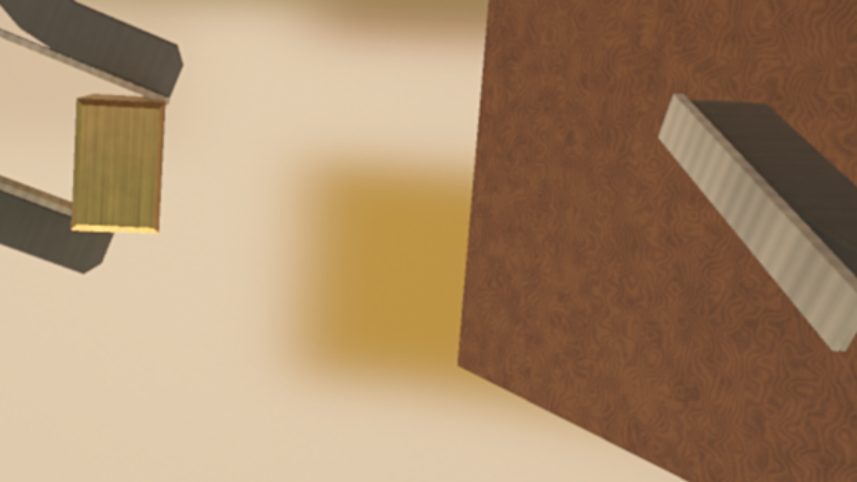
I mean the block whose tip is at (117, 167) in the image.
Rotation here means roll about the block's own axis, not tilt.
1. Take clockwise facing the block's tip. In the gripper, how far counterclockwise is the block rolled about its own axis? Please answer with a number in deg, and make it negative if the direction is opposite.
+19
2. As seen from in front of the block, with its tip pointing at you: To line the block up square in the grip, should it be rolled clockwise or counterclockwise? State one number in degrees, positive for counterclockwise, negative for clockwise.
-19
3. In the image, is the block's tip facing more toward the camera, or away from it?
Toward
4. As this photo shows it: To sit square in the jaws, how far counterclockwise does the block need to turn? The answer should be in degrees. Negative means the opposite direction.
-19
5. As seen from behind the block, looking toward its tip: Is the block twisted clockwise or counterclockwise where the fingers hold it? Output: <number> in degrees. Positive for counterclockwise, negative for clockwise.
-19
